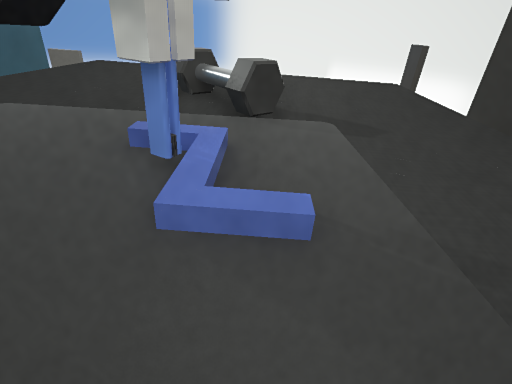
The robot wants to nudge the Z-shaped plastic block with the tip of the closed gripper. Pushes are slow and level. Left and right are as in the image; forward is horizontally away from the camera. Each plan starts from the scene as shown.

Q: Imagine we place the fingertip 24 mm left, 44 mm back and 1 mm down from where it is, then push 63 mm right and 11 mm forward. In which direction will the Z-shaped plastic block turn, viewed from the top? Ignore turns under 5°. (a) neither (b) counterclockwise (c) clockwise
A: b

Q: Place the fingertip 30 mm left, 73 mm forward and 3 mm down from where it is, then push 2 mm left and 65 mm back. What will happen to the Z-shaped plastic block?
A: It slides, and turns counterclockwise by about 20° (seen from above).

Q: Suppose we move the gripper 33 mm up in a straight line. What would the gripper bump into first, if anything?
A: Nothing

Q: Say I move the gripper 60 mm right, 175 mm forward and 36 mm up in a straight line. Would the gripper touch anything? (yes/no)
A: yes

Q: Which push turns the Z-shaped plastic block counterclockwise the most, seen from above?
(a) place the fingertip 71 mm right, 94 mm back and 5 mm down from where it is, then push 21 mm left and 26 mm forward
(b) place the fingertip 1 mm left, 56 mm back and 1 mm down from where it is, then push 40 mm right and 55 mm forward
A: (b)

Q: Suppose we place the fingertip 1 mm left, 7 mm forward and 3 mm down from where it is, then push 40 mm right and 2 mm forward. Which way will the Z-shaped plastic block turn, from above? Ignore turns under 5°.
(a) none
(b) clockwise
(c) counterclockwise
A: b

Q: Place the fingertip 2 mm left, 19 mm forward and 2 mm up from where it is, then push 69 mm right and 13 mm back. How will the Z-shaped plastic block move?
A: It slides, and turns clockwise by about 35° (seen from above).

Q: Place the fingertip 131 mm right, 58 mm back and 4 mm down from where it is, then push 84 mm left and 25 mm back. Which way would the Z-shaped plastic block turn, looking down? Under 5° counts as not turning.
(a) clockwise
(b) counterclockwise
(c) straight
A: a

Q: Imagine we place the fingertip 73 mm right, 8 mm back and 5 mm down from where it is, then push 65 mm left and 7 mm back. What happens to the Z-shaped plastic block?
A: It slides along with almost no turn.

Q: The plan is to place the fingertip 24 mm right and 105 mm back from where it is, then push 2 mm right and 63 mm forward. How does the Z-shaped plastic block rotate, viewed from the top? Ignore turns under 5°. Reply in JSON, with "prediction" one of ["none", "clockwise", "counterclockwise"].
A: {"prediction": "none"}

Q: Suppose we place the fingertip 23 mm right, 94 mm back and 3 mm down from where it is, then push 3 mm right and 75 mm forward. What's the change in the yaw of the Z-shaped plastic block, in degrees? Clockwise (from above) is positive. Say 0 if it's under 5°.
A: 0

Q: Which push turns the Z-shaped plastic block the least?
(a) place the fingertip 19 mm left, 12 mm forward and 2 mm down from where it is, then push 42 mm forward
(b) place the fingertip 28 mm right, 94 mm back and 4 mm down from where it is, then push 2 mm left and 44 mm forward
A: (b)
